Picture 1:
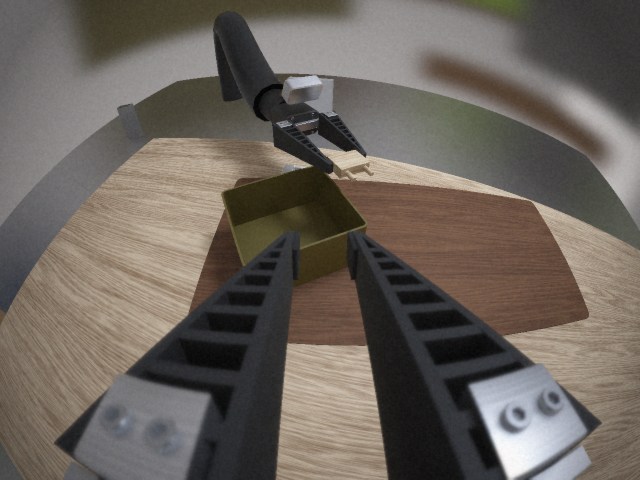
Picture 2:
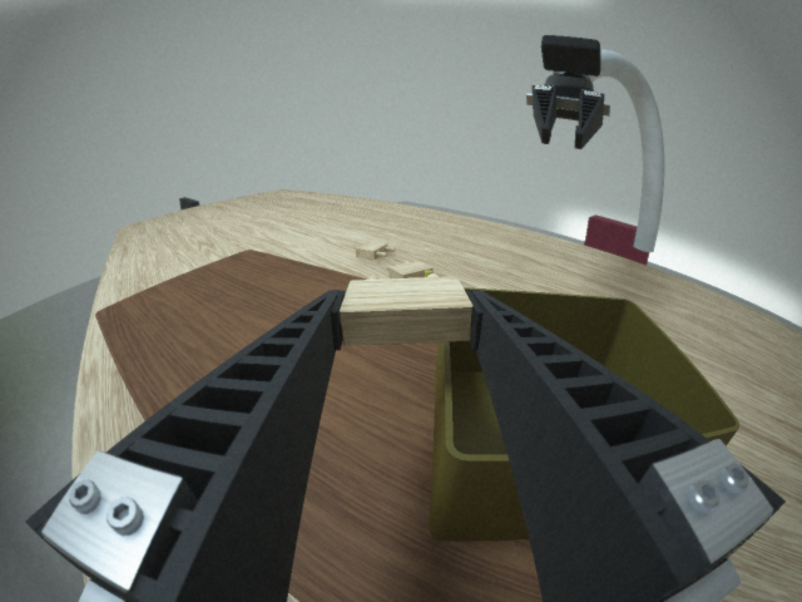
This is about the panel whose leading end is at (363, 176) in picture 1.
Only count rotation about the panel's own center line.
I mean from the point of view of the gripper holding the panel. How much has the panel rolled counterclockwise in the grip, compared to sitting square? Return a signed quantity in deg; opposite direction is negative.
3
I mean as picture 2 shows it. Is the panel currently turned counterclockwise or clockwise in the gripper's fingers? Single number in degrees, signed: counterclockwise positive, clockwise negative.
3
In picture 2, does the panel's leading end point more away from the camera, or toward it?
away
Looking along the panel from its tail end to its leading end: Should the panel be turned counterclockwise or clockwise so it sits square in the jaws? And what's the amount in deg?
3° clockwise
